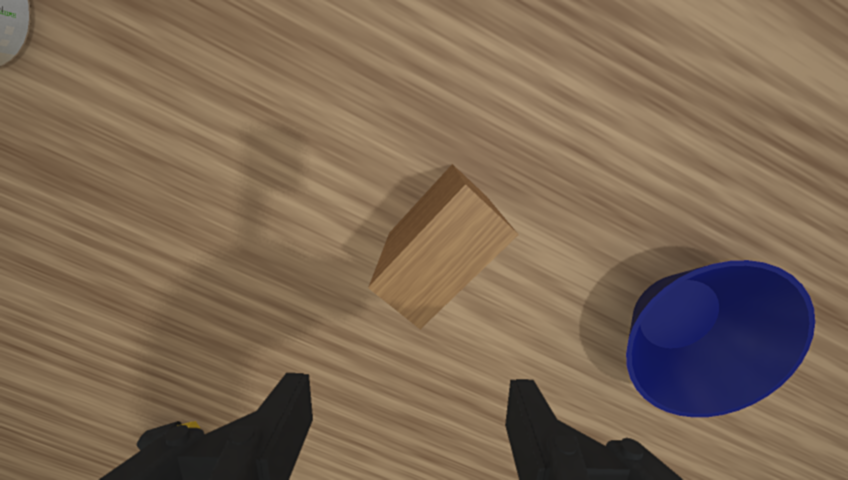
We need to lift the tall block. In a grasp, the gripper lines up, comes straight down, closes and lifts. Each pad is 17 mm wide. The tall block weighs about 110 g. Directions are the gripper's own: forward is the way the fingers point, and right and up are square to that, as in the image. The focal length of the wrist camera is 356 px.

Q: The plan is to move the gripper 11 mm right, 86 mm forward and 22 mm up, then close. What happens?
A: It's held firmly, and lifts cleanly.
